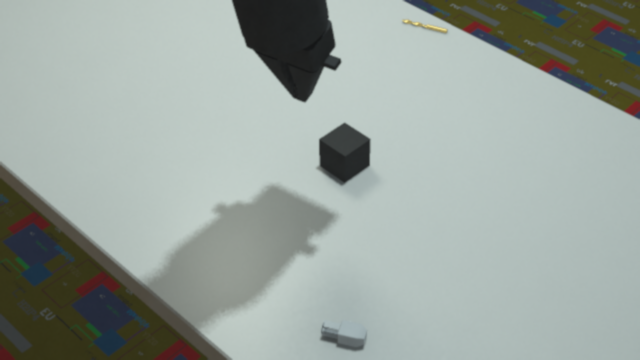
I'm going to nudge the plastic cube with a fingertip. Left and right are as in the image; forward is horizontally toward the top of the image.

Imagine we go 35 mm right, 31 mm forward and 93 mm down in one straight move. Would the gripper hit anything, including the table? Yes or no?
Yes
